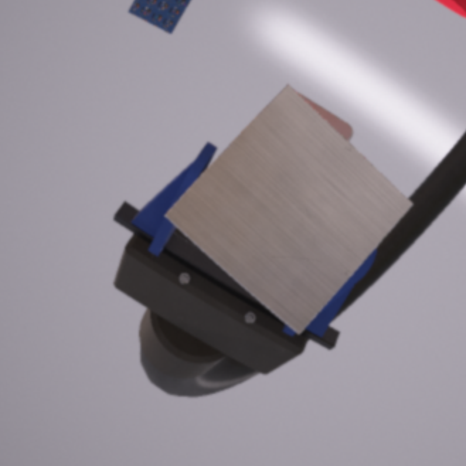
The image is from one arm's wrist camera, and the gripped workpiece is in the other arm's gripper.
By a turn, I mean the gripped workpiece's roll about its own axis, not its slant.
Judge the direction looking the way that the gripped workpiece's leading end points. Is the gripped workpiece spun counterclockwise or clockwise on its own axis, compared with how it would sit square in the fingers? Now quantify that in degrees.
Counterclockwise, 10°
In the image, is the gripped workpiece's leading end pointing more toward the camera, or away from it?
Toward
